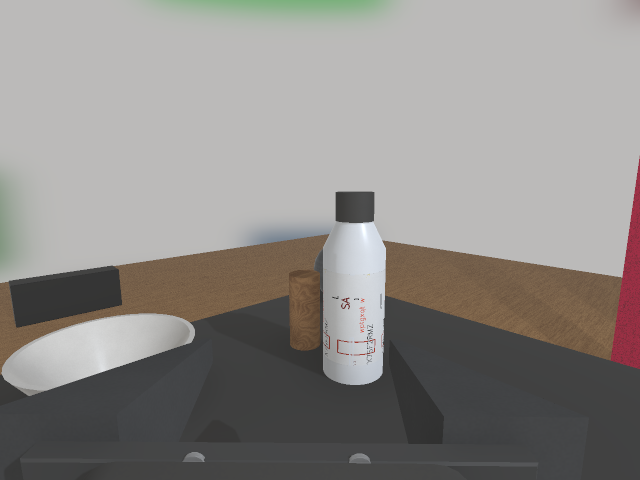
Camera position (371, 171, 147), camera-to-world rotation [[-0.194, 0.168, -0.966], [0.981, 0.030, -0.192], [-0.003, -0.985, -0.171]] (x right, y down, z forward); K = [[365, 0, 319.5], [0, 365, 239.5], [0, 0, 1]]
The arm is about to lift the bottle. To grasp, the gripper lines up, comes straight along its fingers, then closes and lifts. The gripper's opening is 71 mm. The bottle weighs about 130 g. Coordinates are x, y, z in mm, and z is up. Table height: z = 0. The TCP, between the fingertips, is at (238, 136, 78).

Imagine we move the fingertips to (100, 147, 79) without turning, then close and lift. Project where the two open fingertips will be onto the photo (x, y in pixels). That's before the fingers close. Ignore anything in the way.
(313, 267) and (406, 267)

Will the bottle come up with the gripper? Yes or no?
Yes

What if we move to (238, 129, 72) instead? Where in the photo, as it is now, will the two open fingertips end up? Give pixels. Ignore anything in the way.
(197, 362) and (370, 363)

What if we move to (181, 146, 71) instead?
(279, 315) and (408, 316)
